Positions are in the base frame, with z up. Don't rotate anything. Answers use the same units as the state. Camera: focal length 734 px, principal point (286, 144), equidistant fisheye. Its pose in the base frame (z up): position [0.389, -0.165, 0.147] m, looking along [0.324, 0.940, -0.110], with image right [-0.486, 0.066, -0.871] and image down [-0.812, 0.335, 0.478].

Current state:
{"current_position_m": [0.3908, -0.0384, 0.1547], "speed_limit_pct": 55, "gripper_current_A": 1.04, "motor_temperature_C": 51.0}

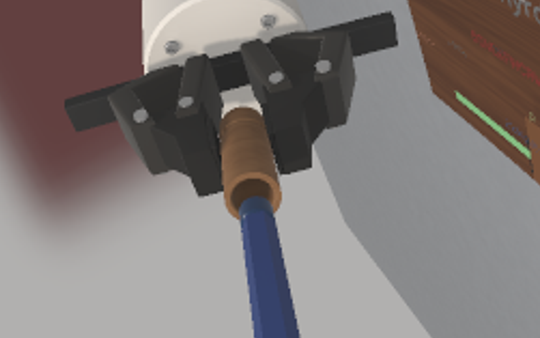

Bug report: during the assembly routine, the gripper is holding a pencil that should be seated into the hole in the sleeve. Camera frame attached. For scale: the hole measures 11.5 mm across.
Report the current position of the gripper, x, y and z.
[0.3908, -0.0384, 0.1547]
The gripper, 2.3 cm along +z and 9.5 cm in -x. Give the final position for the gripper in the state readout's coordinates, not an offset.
[0.2958, -0.0384, 0.1777]
